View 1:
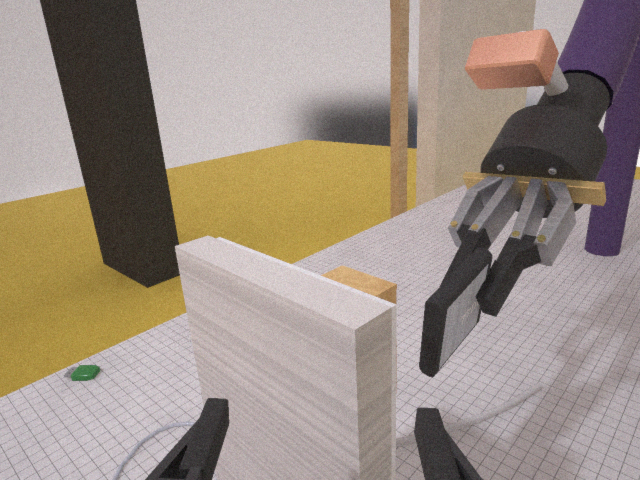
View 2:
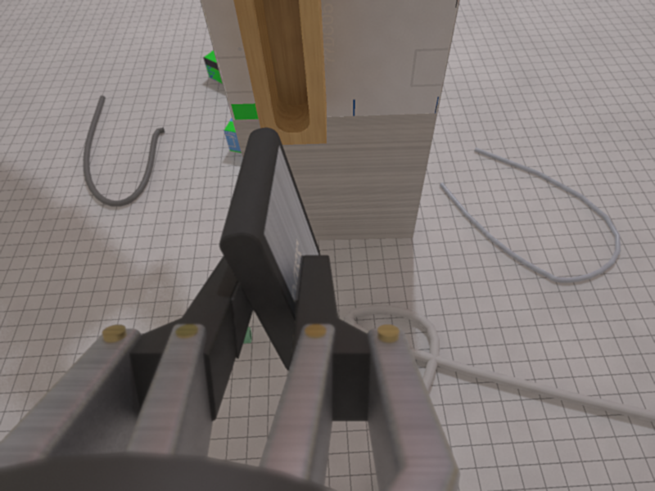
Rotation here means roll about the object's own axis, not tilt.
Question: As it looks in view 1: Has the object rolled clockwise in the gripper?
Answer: yes
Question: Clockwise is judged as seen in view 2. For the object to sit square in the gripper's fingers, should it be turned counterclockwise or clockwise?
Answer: clockwise
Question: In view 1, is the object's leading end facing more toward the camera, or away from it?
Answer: toward
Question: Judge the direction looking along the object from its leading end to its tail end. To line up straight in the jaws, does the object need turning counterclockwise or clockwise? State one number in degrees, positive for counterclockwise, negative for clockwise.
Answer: 14
